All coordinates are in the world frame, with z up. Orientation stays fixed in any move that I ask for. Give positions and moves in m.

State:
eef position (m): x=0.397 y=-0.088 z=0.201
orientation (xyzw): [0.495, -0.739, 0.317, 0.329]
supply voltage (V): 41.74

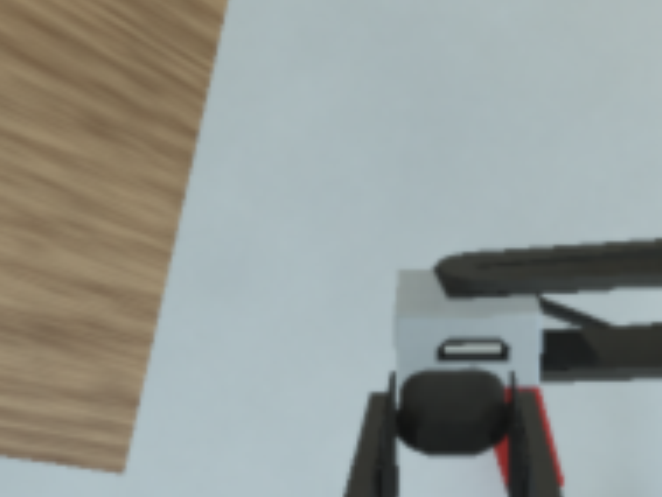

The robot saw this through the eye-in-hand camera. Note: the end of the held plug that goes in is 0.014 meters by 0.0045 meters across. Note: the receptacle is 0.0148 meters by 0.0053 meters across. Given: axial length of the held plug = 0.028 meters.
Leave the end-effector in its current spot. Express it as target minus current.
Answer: x=0.000 y=0.000 z=0.000
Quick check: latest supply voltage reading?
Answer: 41.74 V
